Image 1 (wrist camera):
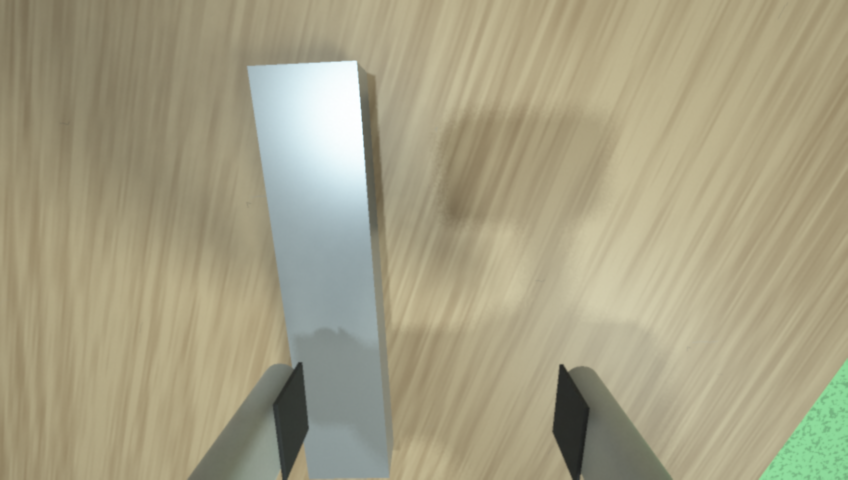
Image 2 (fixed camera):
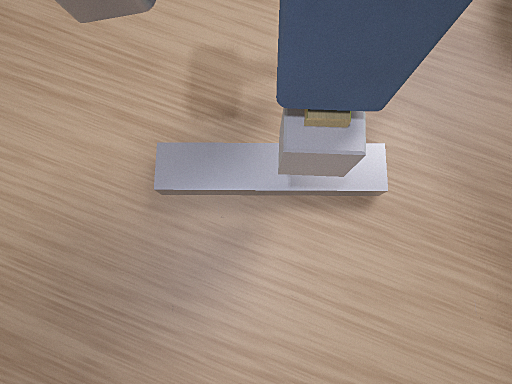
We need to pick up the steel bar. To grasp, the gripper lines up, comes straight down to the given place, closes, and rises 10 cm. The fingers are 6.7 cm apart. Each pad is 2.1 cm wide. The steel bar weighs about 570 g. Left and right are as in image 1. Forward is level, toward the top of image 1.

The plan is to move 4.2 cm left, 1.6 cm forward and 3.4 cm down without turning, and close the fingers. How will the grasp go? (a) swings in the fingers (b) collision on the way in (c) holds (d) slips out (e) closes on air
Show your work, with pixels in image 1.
Open fingertips: [216, 290] and [405, 291]
Their height above the table: 0.8 cm
Way in: clear.
The fingers overlap it by 0.9 cm from their tips.
Width at the pads: 3.0 cm
Once gripped, the pads press on it head-on.
Weight: about 570 g
Center of mass: [335, 293], 0.1 cm horizontally from the middle of where it's gripped
The pads can hold that.
Answer: c

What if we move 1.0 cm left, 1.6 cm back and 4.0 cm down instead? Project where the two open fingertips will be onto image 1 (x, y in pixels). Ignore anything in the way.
[319, 360] and [492, 362]
